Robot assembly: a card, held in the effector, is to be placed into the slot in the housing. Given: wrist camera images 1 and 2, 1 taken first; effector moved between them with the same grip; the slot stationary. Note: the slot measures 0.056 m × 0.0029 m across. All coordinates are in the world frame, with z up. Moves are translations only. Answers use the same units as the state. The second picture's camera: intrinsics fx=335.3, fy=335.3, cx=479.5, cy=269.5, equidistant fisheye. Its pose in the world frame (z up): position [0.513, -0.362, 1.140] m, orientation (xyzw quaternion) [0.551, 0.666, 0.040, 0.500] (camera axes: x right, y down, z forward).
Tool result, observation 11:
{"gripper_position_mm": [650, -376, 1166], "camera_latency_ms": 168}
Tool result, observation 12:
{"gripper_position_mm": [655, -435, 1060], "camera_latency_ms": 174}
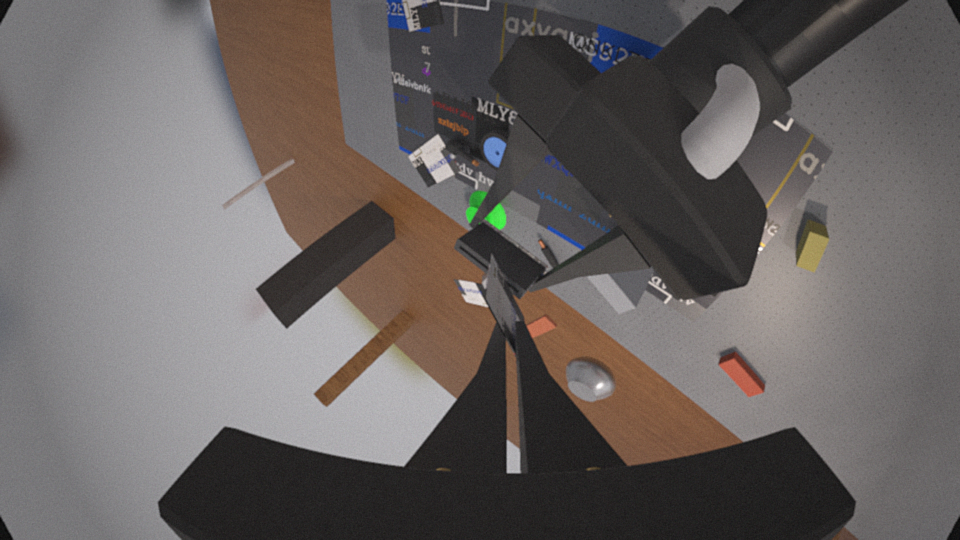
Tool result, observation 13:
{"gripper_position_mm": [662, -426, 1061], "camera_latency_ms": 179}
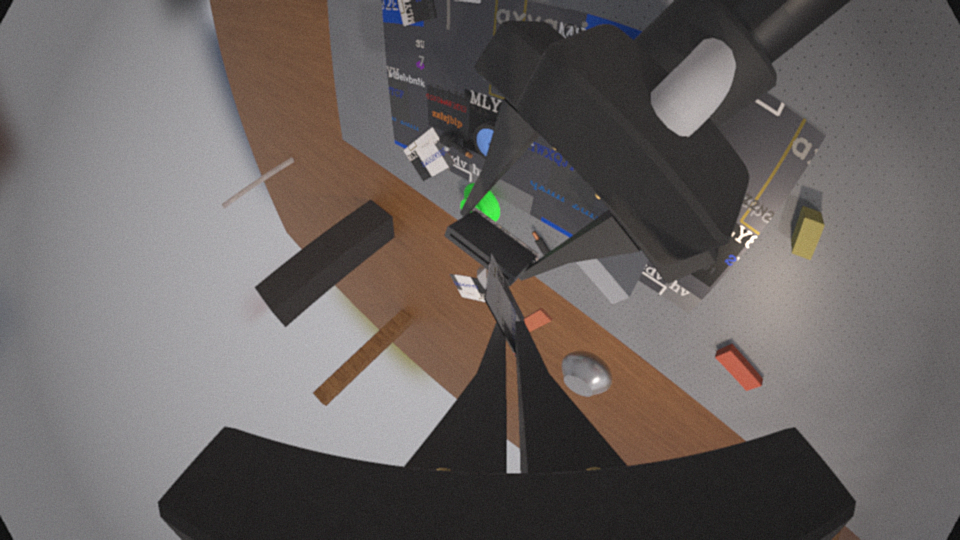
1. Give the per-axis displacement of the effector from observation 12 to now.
[7, 9, 1]
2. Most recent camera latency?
179 ms
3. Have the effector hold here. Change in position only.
[0, 0, 0]
